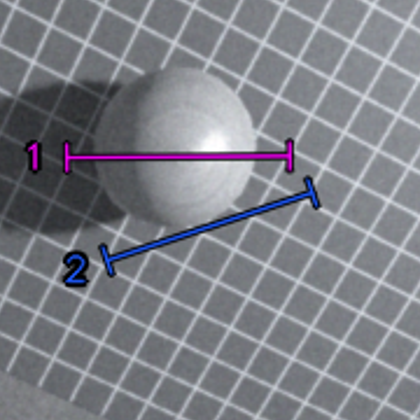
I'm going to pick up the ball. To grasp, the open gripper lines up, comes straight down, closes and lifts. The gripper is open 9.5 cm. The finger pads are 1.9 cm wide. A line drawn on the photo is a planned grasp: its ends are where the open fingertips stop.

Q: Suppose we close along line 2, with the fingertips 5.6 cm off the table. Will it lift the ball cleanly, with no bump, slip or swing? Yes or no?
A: No
